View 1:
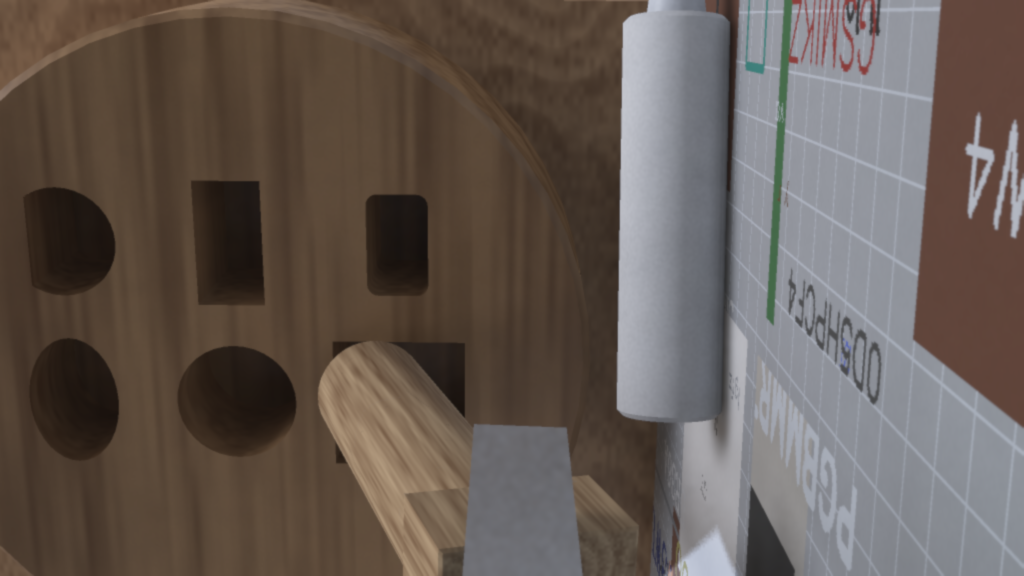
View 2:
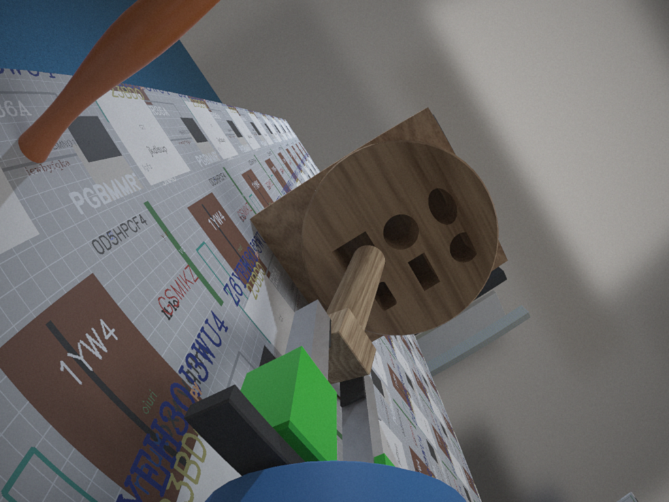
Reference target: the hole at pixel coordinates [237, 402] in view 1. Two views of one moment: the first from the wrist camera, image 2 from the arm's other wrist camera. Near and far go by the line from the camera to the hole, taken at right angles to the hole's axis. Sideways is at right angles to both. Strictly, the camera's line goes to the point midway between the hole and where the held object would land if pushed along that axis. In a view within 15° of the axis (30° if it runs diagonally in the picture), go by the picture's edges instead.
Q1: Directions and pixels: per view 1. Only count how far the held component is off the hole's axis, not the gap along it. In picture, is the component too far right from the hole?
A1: Yes
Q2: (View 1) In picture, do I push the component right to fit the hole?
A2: No
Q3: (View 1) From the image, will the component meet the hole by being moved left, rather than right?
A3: Yes
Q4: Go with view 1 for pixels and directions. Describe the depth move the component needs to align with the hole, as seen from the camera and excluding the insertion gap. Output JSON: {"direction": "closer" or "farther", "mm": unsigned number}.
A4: {"direction": "farther", "mm": 16.5}
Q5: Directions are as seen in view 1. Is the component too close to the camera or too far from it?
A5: Too close
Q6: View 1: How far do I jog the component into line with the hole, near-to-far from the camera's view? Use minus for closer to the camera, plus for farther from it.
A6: +16.5 mm
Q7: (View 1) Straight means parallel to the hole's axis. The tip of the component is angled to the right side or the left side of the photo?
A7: It is angled to the left side.
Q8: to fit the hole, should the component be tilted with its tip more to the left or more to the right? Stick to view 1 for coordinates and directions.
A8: right
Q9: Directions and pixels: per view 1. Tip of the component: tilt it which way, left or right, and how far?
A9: 16° to the right
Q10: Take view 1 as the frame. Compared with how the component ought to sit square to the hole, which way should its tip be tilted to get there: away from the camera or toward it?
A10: Toward it
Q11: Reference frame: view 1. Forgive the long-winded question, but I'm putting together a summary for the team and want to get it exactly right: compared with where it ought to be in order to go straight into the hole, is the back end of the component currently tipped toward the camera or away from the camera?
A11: Toward
